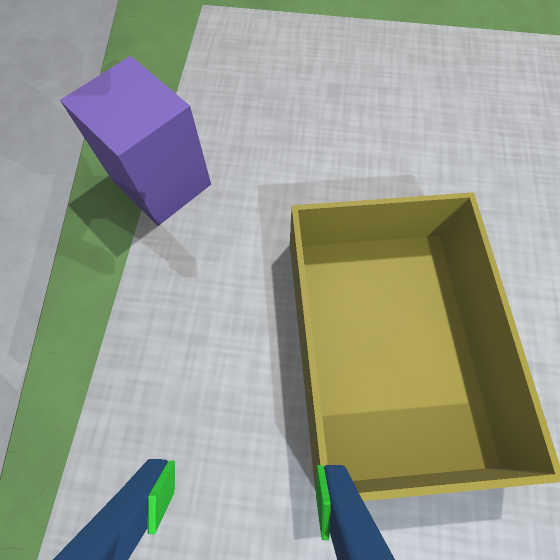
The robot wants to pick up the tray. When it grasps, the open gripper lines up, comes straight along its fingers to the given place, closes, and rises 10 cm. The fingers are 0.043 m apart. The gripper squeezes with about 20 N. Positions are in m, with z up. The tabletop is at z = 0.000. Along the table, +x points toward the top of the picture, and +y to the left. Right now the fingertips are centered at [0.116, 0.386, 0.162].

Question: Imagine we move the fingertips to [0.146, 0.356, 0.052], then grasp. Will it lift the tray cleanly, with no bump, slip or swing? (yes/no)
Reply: yes
